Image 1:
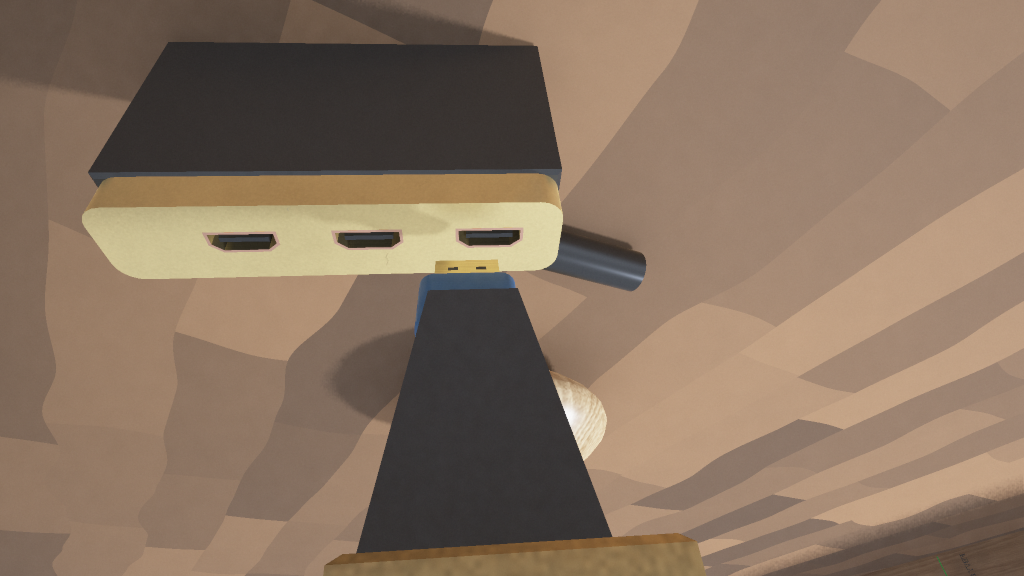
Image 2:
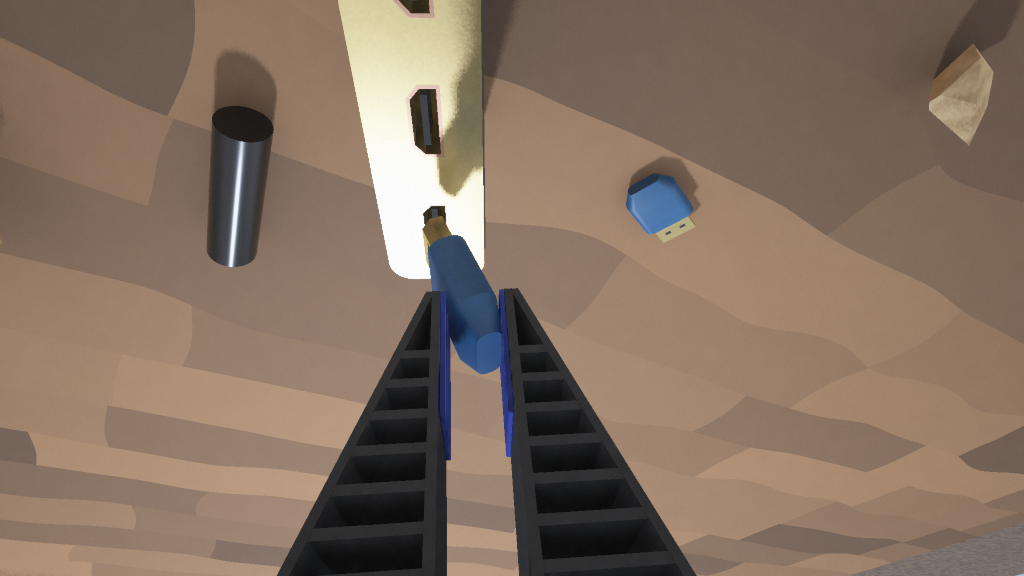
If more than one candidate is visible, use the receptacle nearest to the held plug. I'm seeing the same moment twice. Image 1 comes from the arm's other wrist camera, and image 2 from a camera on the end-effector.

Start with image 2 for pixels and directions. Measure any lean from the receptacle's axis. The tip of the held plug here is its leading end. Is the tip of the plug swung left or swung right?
It's swung left.
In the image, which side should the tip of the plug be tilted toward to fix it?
Right
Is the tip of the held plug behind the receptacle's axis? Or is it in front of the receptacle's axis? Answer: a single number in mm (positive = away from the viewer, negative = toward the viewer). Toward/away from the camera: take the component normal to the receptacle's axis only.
-5.6
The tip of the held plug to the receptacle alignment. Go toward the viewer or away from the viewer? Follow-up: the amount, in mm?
Away, 5.6 mm
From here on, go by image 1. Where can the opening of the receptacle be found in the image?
(489, 237)
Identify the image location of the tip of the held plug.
(466, 268)
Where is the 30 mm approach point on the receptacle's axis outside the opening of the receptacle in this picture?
(496, 341)
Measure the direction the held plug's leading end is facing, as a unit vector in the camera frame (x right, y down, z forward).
[-0.08, -0.49, 0.87]
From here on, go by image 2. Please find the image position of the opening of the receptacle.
(436, 229)
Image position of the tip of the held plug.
(433, 242)
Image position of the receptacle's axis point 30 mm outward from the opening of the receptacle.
(430, 332)
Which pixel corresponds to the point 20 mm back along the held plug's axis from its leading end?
(467, 308)
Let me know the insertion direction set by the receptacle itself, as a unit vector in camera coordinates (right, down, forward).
[-0.05, -0.76, 0.65]
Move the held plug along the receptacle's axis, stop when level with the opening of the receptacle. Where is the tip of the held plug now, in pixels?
(435, 211)
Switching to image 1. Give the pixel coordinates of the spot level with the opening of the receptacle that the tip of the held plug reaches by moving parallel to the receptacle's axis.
(466, 237)
